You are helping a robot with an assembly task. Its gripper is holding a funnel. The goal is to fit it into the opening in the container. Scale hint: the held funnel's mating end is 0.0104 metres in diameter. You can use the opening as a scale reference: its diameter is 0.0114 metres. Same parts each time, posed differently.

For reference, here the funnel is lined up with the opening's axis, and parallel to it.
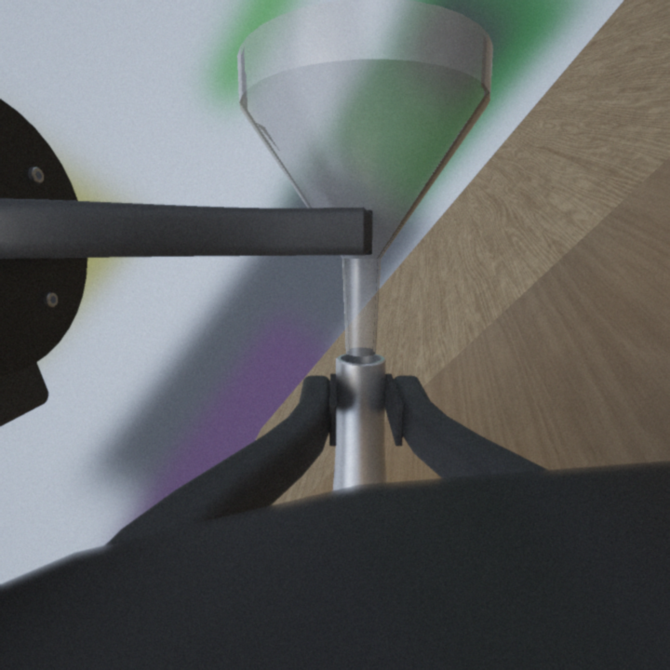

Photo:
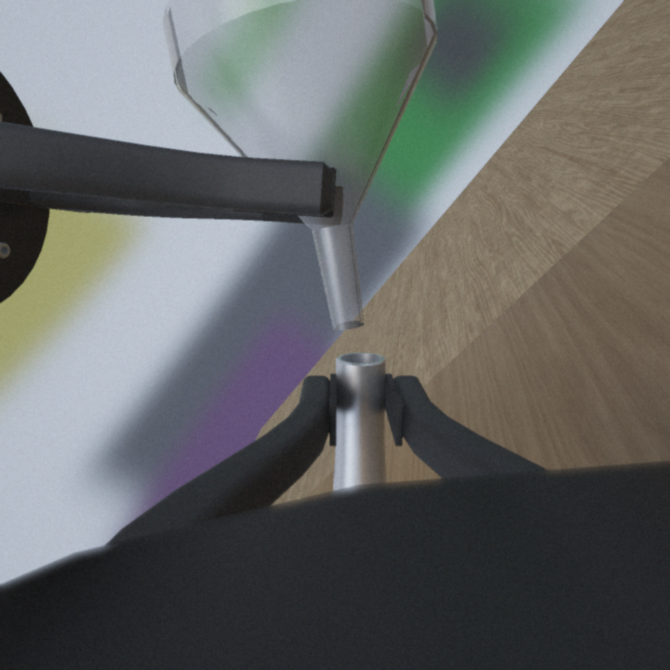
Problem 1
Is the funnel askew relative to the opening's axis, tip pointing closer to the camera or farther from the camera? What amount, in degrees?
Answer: Farther, 1 degree

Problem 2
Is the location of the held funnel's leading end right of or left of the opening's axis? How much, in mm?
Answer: Left, 3.3 mm
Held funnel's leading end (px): (348, 326)

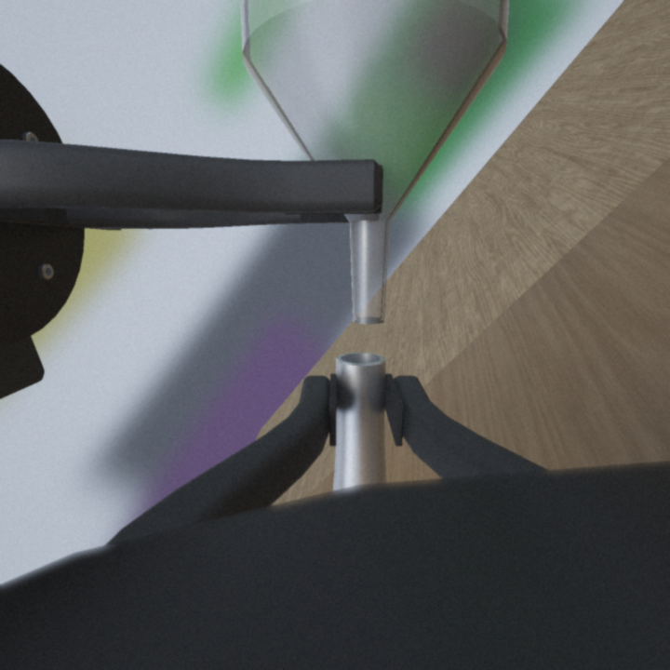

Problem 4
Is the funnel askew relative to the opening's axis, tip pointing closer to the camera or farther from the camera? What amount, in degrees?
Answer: 0 degrees

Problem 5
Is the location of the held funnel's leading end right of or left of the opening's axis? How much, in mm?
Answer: Right, 2.0 mm
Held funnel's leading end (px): (368, 321)

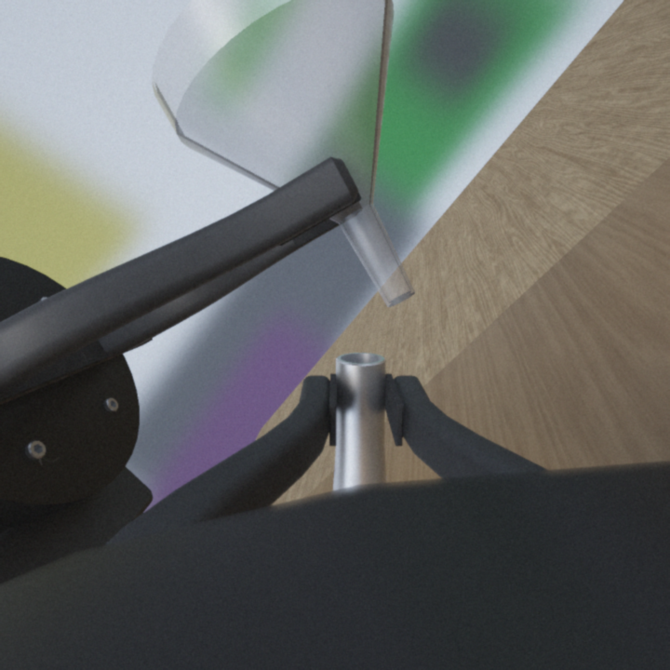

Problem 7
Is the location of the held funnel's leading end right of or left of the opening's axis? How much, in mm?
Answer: Right, 10.8 mm
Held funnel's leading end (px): (401, 299)

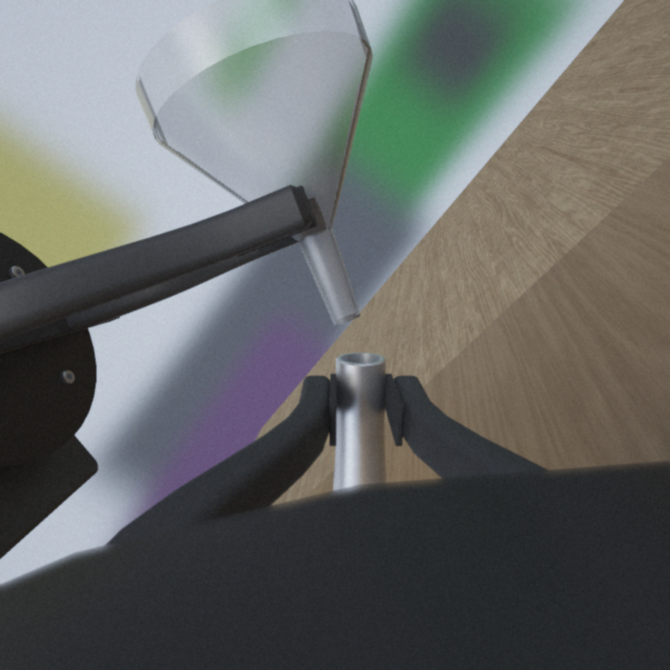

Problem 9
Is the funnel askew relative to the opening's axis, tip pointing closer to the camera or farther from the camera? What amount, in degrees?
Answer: 0 degrees

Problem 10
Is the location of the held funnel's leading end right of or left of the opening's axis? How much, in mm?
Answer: Left, 3.9 mm
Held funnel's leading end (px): (347, 319)

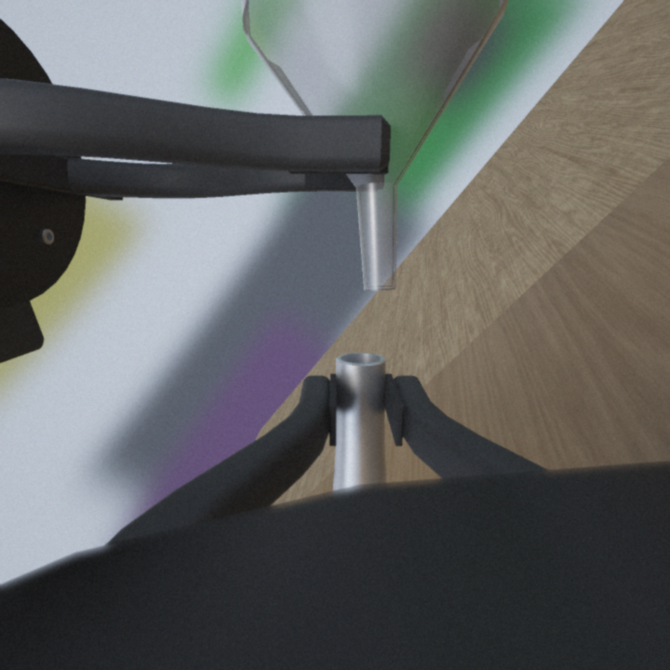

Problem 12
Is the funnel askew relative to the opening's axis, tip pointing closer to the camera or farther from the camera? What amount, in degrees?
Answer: Closer, 2 degrees

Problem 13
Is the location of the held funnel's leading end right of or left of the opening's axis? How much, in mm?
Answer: Right, 4.9 mm
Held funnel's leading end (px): (380, 289)
